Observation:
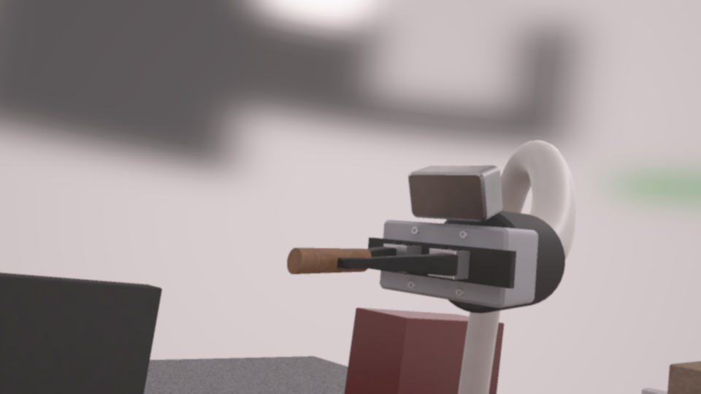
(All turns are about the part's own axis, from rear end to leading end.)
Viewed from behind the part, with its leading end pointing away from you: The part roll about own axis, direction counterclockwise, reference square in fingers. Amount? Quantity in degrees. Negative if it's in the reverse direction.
15.1
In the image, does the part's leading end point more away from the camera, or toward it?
Toward
